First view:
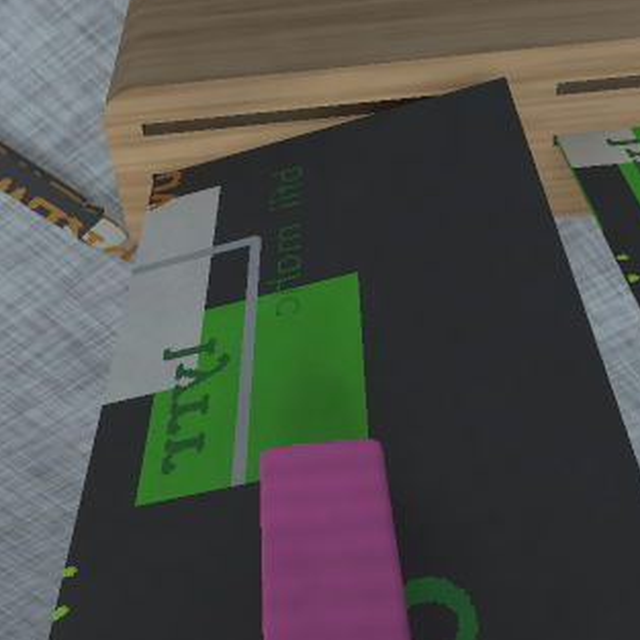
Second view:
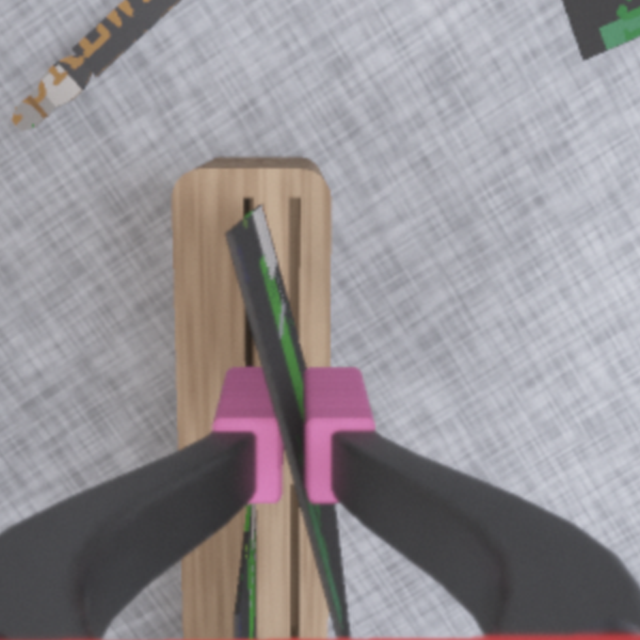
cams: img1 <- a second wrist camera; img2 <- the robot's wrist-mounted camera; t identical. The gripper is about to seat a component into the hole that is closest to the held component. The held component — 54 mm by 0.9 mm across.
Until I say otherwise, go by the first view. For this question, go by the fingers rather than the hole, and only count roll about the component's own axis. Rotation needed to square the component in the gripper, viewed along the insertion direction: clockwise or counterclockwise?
Clockwise
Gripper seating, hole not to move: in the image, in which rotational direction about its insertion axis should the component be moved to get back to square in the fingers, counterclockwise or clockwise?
Clockwise
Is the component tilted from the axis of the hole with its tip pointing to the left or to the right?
right
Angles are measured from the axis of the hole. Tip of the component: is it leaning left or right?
Right.
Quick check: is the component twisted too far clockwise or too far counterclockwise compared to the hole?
counterclockwise
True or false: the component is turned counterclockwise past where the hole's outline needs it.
True
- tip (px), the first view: [323, 130]
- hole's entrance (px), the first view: [324, 112]
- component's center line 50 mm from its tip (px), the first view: [330, 418]
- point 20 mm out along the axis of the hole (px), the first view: [335, 196]
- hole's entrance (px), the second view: [294, 328]
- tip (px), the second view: [295, 331]
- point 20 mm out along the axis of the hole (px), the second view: [294, 353]
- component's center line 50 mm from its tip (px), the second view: [294, 389]
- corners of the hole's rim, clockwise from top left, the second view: [289, 198], [300, 198], [299, 451], [289, 451]
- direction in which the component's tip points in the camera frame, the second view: [-0.02, -0.14, 0.99]
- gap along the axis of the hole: 4.7 mm
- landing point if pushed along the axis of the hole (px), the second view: [295, 326]
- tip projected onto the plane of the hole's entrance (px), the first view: [321, 112]
